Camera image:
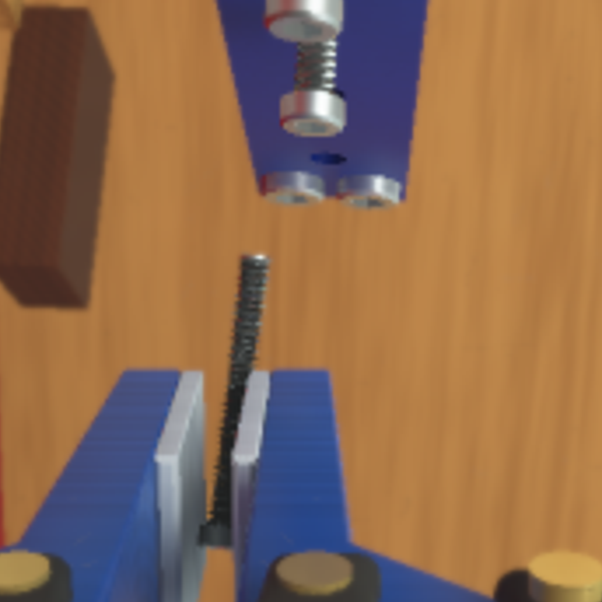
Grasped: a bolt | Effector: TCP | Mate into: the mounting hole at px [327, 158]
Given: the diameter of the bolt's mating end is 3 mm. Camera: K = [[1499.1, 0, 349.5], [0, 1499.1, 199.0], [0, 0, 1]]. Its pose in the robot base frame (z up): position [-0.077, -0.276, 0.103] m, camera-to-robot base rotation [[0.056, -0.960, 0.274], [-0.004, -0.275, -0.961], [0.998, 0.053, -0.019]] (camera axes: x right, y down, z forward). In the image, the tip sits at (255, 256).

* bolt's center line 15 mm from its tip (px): (234, 423)
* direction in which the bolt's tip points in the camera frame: [0.11, -0.98, 0.17]
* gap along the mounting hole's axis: 0.012 m
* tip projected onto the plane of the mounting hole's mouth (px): (264, 135)
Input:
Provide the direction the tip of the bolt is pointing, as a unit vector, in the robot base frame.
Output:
[0.99, 0.11, 0.06]
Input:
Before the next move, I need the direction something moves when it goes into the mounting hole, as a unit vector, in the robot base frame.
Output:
[1.00, 0.00, 0.00]
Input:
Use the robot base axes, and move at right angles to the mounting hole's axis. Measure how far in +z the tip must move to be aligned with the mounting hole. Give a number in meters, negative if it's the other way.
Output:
0.006
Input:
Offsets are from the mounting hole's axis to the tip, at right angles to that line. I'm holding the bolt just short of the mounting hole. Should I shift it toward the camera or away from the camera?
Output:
I should shift it away from the camera.
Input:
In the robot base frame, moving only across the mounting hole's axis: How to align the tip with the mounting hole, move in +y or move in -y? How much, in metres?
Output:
0.006 m -y
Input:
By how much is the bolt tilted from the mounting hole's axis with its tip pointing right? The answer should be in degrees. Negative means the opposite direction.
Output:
3.0
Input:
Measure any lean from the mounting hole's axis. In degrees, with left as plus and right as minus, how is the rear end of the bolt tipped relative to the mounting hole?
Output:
+3.0°
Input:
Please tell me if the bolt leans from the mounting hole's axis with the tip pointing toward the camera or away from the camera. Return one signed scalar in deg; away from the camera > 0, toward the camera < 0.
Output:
-6.4
